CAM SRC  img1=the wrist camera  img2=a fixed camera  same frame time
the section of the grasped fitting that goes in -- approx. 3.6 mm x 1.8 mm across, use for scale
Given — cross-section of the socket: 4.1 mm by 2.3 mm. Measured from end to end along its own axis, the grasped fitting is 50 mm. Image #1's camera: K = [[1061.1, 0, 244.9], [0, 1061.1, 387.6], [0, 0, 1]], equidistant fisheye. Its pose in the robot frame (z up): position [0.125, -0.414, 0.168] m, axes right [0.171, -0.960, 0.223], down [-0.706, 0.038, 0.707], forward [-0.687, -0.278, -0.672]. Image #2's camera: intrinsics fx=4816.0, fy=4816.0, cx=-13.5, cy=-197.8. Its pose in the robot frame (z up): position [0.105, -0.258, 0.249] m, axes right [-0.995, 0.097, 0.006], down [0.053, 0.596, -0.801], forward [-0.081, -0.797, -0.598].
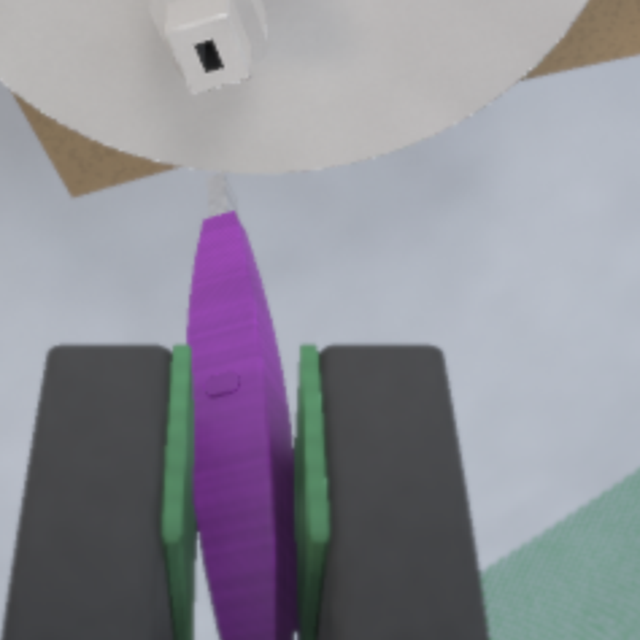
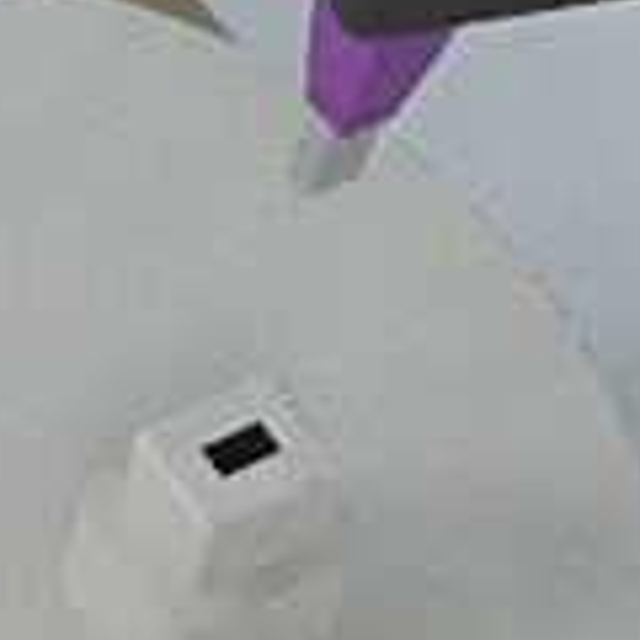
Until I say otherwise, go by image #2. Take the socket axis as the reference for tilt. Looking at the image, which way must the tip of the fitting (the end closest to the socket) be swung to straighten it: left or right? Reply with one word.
right
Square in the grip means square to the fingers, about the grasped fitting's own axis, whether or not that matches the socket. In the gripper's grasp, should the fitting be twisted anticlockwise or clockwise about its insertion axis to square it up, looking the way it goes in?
Clockwise
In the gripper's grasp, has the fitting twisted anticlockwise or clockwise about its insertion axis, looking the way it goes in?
Anticlockwise
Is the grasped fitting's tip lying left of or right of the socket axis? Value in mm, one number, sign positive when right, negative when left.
0.2
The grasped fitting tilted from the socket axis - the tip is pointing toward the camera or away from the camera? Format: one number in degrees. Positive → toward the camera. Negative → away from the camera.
5
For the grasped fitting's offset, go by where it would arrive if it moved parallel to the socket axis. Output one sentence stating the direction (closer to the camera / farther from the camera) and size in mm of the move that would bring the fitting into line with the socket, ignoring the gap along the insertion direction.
Move it 1.6 mm closer to the camera.
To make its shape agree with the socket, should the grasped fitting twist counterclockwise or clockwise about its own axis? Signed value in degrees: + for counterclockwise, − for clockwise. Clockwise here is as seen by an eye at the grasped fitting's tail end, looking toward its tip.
-2
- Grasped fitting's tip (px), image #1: (221, 186)
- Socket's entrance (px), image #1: (209, 56)
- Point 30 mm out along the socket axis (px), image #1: (208, 235)
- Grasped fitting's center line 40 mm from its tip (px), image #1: (252, 573)
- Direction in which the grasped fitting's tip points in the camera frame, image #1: [-0.07, -0.83, 0.55]
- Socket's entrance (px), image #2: (241, 449)
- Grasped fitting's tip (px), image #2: (322, 178)
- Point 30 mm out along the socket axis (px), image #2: (339, 97)
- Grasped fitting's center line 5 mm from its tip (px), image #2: (347, 111)
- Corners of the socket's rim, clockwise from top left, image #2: (198, 448), (259, 419), (283, 450), (223, 479)
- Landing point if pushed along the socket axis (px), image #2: (251, 428)
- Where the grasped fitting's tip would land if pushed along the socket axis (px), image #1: (220, 63)
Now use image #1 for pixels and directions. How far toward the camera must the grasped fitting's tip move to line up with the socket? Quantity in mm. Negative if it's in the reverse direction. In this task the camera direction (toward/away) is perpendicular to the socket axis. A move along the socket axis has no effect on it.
1.0
